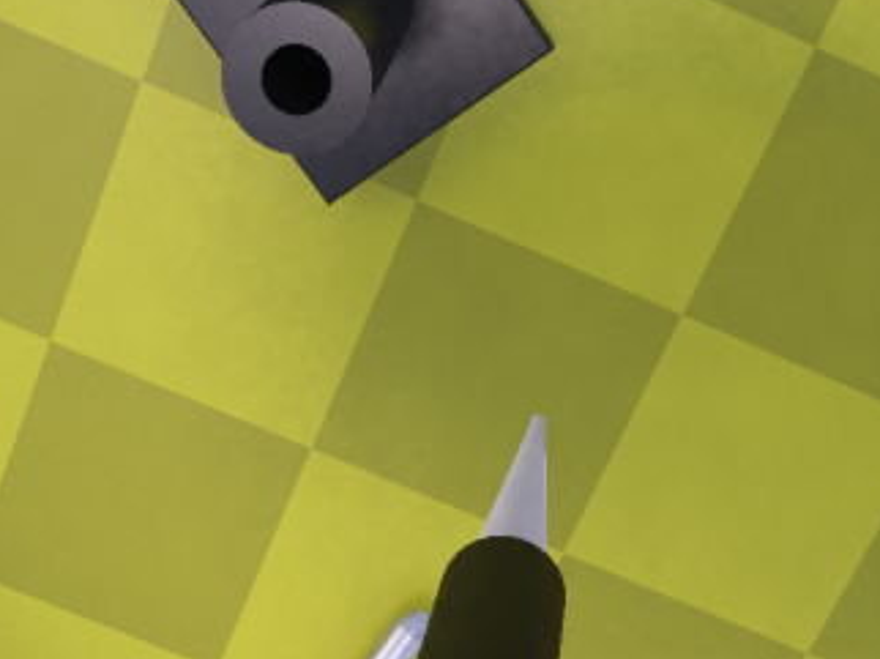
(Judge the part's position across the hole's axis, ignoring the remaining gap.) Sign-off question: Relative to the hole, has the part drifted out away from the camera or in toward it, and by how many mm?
Out away from the camera, 18 mm

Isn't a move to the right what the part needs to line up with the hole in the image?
No

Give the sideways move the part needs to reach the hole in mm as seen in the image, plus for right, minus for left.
-30 mm

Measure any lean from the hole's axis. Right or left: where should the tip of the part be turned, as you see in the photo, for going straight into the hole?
left

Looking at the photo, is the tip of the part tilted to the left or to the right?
To the right.

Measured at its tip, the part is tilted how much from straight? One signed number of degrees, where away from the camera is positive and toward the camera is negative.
+5°
